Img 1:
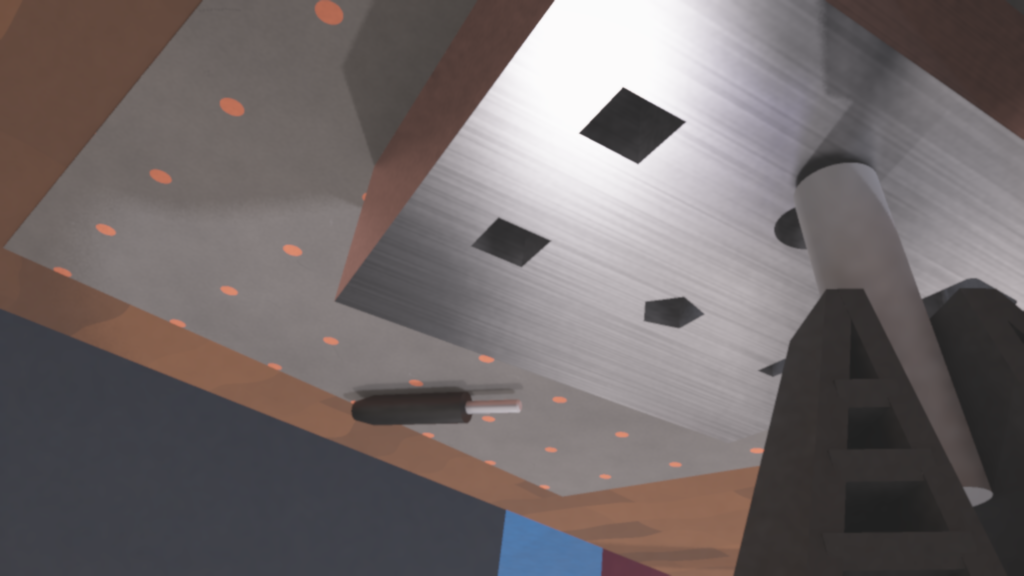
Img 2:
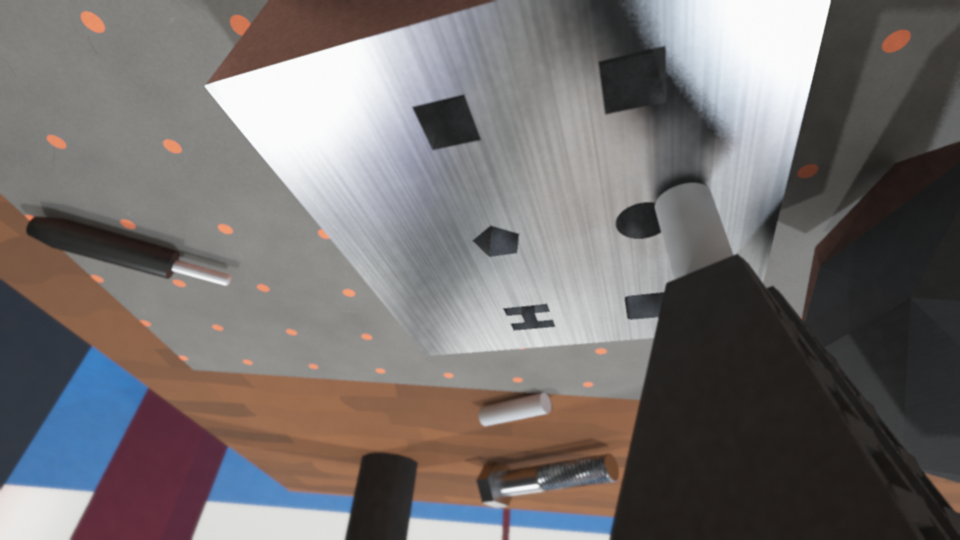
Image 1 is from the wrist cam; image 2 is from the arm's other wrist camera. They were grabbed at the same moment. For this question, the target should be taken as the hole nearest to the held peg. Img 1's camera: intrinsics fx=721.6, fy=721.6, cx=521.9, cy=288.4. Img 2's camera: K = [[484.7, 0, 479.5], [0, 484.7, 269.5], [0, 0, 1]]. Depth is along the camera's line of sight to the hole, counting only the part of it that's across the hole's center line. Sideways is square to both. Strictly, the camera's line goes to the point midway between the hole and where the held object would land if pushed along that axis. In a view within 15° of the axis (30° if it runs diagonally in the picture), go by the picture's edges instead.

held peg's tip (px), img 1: (834, 189)
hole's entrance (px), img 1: (815, 226)
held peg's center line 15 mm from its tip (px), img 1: (868, 296)
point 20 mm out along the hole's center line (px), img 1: (832, 364)
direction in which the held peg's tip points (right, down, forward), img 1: [-0.02, -0.85, 0.53]
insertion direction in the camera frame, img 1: [0.11, -0.84, 0.53]
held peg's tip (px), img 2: (682, 201)
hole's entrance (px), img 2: (643, 221)
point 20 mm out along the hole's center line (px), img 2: (658, 310)
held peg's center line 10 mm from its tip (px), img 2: (697, 247)
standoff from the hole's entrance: 1 mm
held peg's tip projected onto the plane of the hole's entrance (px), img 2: (682, 198)
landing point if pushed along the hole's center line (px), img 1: (834, 184)
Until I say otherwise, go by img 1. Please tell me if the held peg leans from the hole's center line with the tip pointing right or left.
left
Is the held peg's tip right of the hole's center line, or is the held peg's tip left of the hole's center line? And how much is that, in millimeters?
right, 3 mm
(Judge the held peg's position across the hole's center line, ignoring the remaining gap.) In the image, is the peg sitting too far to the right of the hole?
Yes
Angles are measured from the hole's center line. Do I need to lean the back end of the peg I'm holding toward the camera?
Yes.
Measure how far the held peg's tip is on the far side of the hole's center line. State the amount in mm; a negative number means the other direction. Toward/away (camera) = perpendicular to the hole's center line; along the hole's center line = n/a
-8
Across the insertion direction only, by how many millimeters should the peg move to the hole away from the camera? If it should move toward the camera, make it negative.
+8 mm
